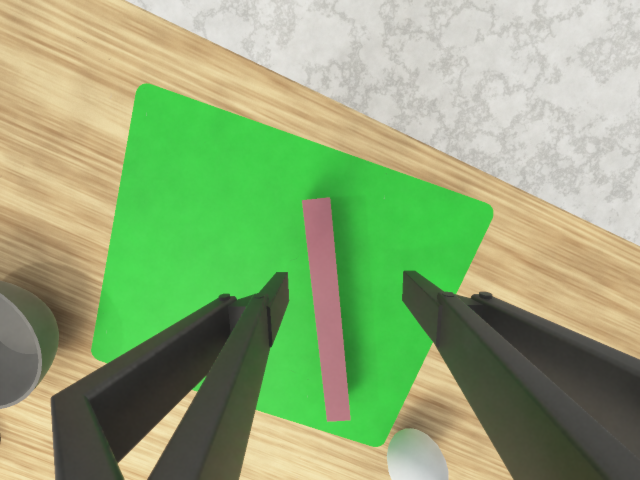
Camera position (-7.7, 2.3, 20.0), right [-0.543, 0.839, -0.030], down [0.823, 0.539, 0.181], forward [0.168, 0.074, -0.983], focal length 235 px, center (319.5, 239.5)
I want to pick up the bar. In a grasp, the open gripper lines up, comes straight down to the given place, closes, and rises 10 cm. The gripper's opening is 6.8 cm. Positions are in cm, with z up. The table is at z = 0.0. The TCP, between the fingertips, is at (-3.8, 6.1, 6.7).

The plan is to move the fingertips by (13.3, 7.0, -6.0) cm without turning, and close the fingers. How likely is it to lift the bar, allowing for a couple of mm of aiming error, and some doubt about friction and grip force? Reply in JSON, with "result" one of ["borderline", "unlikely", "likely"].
{"result": "unlikely"}

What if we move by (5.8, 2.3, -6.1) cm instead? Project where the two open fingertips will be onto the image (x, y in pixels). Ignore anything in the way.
(287, 325) and (362, 324)

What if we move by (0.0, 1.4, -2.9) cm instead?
(311, 282) and (406, 281)
